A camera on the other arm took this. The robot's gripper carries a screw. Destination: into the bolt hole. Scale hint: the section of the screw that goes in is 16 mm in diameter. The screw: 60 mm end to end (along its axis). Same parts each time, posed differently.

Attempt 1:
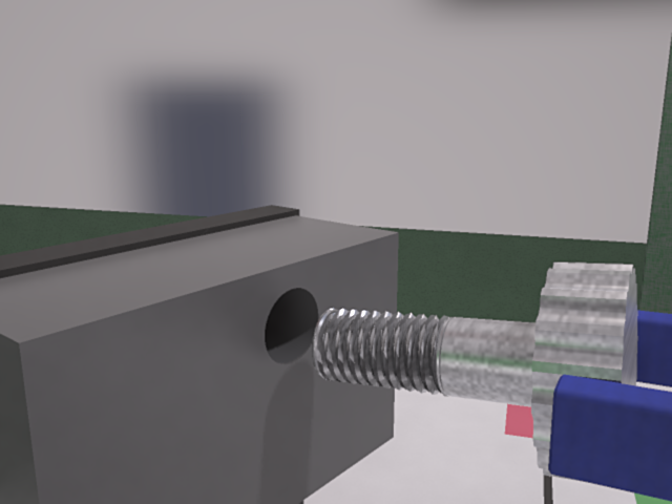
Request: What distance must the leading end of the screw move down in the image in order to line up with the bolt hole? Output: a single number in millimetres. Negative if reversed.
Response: -1

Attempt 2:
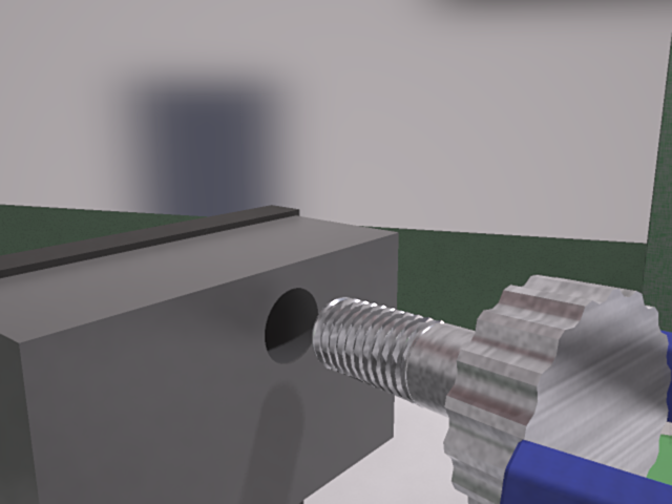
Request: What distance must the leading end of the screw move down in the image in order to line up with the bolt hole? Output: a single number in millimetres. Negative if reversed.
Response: 2

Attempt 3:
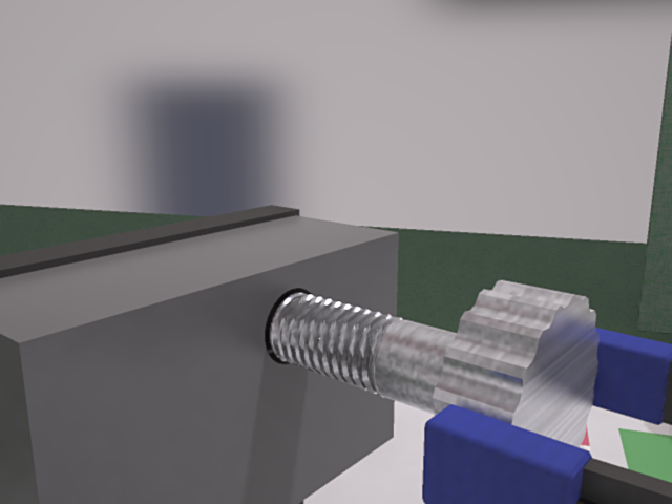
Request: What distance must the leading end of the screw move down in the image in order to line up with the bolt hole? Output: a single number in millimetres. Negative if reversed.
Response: 0
